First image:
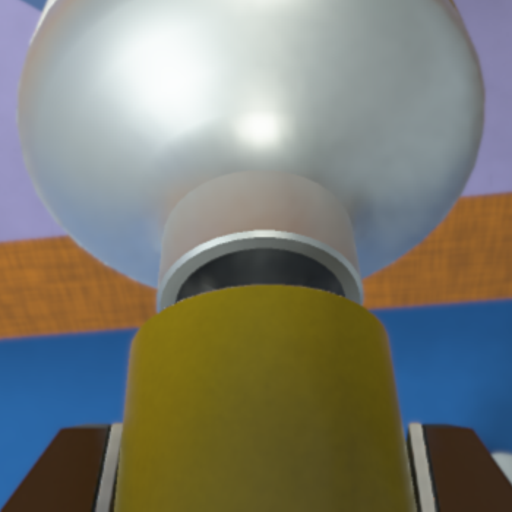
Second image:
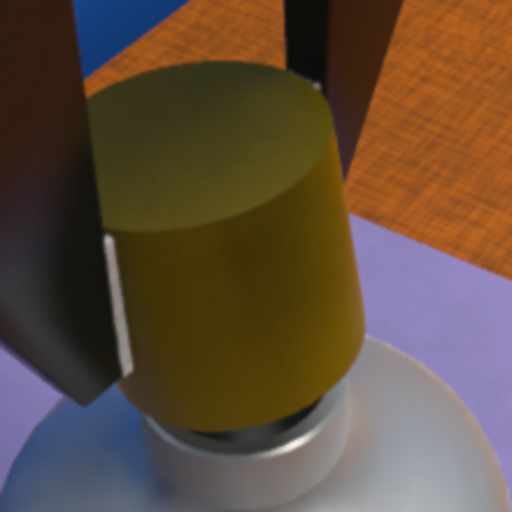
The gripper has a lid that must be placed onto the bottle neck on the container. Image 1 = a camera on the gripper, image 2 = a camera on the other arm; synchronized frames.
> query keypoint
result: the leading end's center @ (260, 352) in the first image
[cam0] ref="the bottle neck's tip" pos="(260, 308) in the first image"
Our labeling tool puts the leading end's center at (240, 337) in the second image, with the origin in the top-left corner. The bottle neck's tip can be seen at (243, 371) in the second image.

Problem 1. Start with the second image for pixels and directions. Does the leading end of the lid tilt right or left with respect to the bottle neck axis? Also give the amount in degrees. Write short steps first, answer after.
Leading end at (240, 337)
20 mm back along its center line: (204, 206)
If it were straight, that would be at (228, 217)
The difference has a component of 22.7 px left
At about 9.38 px/mm, that's 22.7 / 9.38 = 2.4 mm
Its rear end leans asin(2.4 / 20) = 7° that way, so its leading end points right
So: 7 degrees right

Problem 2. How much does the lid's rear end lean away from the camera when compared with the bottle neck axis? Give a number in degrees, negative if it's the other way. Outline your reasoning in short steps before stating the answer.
Leading end at (240, 337)
20 mm back along its center line: (204, 206)
If it were straight, that would be at (228, 217)
The difference has a component of 14.5 px away from the camera
At about 6.3 px/mm, that's 14.5 / 6.3 = 2.3 mm
Its rear end leans asin(2.3 / 20) = 7° that way, so its leading end points towards the camera
So: 7

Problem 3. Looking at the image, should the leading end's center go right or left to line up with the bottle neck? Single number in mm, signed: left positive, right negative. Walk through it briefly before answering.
Leading end at (240, 337), bottle neck at (243, 371)
Gap along the axis ≈ 6.4 mm
Pushed straight on, it lands at (243, 370)
Its miss has a component of 0.7 px right
Scale that way ≈ 8.11 px/mm
Offset = 0.7 / 8.11 = 0.1 mm
So: 0.1

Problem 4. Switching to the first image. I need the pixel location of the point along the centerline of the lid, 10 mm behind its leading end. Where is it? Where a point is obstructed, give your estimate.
(263, 438)

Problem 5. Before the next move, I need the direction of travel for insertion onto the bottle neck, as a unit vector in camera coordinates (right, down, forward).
[-0.05, -0.55, 0.83]

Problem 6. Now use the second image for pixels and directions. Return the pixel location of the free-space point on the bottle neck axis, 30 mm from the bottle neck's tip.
(224, 194)

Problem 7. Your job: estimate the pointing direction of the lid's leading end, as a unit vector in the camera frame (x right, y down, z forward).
[0.06, 0.72, 0.69]

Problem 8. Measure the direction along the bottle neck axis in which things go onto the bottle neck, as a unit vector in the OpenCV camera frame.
[-0.08, 0.66, 0.75]

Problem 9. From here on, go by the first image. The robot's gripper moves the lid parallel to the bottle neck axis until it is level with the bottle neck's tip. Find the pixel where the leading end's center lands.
(258, 308)
